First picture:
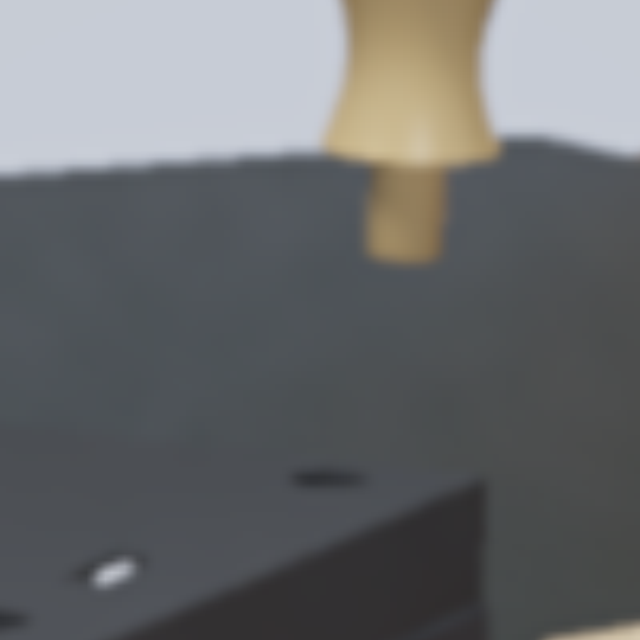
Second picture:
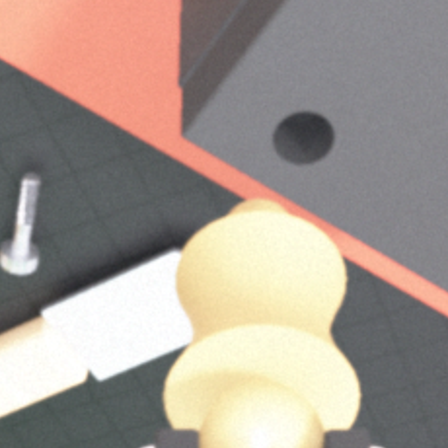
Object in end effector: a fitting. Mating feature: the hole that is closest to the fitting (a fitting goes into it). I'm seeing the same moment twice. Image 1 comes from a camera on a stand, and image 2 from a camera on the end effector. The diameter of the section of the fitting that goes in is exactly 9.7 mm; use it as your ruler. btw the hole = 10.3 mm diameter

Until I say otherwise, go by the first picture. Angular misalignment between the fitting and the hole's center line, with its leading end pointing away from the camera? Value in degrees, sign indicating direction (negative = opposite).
1.7

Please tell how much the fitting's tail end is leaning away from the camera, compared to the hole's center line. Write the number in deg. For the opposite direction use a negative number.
-1.7

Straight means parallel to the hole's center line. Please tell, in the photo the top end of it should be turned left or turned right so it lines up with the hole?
left

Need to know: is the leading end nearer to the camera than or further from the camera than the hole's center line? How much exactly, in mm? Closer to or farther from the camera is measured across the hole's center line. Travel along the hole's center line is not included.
nearer, 2.5 mm

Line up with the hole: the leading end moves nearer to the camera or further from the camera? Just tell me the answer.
further
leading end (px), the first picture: [404, 254]
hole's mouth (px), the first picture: [328, 478]
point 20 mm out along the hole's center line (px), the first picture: [330, 327]
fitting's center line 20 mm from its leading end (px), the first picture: [411, 101]
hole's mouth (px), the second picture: [303, 139]
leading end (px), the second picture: [258, 225]
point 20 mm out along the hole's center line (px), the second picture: [312, 207]
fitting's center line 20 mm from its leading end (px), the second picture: [259, 310]
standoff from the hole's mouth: 30.2 mm
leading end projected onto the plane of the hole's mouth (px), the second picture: [251, 118]
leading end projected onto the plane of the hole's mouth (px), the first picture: [400, 483]
